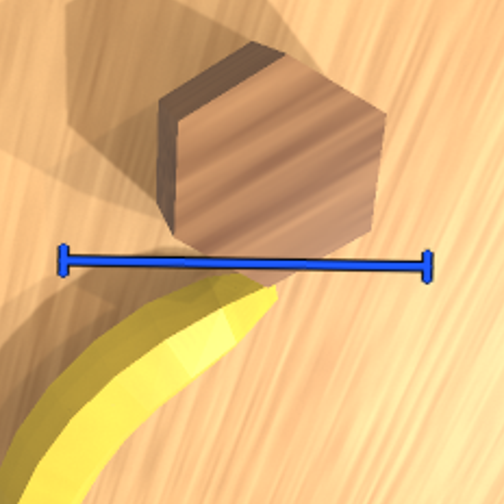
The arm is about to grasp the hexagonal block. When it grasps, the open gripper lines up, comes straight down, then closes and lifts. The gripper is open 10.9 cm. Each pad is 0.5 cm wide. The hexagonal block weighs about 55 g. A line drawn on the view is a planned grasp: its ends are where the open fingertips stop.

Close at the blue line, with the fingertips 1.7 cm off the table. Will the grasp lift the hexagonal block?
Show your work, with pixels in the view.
Open fingertips: (63, 260) and (427, 266)
Way in: clear.
The fingers overlap it by 2.1 cm from their tips.
They meet a corner or a slope.
That's too steep for friction to hold.
Answer: No.
